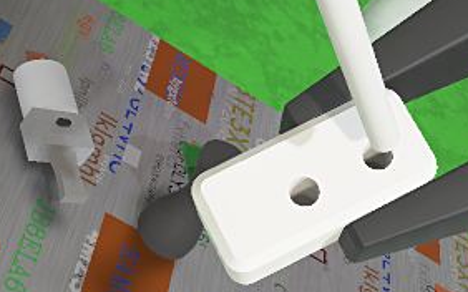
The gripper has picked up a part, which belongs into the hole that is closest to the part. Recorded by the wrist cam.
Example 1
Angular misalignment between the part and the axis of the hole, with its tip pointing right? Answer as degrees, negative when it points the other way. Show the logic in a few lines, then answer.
Tip at (384, 138)
30 mm back along its center line: (356, 57)
If it were straight, that would be at (401, 87)
The difference has a component of 52.7 px left
At about 5.32 px/mm, that's 52.7 / 5.32 = 9.9 mm
Its back end leans asin(9.9 / 30) = 19° that way, so its tip points right
=> 19
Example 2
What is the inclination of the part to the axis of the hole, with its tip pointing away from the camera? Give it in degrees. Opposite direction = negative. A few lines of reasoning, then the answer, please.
Tip at (384, 138)
30 mm back along its center line: (356, 57)
If it were straight, that would be at (401, 87)
The difference has a component of 19.9 px farther from the camera
At about 4.91 px/mm, that's 19.9 / 4.91 = 4.1 mm
Its back end leans asin(4.1 / 30) = 8° that way, so its tip points closer to the camera
=> -8
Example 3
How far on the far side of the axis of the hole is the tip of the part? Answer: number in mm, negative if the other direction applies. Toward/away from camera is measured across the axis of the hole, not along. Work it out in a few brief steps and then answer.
Tip at (384, 138), hole at (377, 155)
Gap along the axis ≈ 16.2 mm
Pushed straight in, it lands at (377, 160)
Its miss has a component of 5.2 px closer to the camera
Scale that way ≈ 4.09 px/mm
Offset = 5.2 / 4.09 = 1.3 mm
=> -1.3
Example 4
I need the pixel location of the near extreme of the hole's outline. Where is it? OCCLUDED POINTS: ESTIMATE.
(373, 169)
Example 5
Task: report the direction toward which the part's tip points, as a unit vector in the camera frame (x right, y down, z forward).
[0.29, 0.51, 0.81]
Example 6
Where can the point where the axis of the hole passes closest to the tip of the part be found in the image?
(384, 132)
